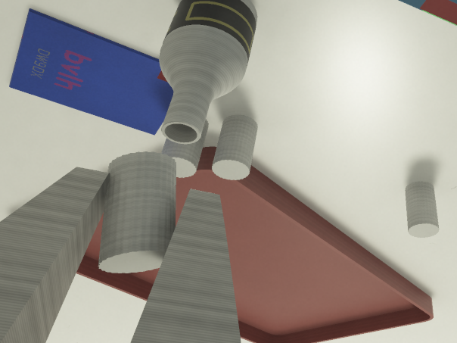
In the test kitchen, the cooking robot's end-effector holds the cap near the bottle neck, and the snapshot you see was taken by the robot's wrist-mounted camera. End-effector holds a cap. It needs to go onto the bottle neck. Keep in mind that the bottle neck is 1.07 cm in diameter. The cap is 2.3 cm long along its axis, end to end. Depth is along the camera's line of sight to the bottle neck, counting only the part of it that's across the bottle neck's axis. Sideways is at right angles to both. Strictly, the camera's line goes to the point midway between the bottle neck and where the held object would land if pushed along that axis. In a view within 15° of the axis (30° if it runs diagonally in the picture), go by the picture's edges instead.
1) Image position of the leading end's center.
(143, 166)
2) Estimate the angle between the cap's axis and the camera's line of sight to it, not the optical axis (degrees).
64
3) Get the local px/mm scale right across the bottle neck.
3.8
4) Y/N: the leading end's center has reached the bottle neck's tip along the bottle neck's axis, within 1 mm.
no
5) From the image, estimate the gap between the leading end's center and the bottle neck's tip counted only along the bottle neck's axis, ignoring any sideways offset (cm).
1.43
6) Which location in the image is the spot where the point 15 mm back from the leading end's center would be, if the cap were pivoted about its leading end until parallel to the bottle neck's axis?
(122, 223)
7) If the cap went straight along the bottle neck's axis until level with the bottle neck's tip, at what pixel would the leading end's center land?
(160, 120)
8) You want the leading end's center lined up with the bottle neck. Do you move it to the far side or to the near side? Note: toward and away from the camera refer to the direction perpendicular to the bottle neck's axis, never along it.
far side
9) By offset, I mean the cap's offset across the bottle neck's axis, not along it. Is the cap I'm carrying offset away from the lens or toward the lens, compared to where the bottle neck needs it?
It's offset toward the lens.
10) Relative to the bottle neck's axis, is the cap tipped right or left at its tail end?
right
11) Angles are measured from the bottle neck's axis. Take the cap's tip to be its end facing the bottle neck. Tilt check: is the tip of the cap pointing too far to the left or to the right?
left
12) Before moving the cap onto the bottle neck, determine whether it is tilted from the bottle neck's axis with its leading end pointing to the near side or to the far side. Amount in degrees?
3° to the near side
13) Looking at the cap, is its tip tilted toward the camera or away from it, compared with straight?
toward
